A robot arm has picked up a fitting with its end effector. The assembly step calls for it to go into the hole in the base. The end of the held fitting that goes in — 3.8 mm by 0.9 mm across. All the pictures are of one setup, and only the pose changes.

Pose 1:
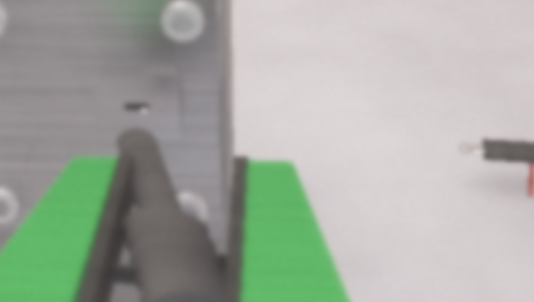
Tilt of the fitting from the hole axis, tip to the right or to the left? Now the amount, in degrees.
left, 16°

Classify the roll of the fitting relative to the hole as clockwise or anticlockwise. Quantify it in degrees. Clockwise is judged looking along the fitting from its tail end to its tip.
clockwise, 18°

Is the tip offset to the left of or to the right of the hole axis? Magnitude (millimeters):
0 mm
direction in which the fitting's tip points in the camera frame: [-0.19, -0.26, 0.95]

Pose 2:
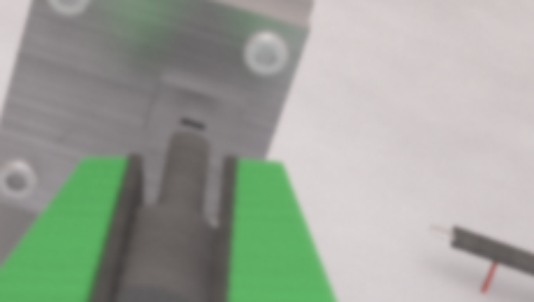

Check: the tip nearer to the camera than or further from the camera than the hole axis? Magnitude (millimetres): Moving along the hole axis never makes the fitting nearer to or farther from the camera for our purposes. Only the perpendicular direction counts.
0 mm

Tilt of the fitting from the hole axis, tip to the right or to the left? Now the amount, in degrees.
right, 1°

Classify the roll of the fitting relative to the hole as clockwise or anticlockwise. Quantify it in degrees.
0°

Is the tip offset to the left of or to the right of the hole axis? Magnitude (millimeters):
0 mm

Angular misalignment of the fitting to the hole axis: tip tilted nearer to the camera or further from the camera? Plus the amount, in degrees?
0°
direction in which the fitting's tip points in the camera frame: [0.10, -0.23, 0.97]
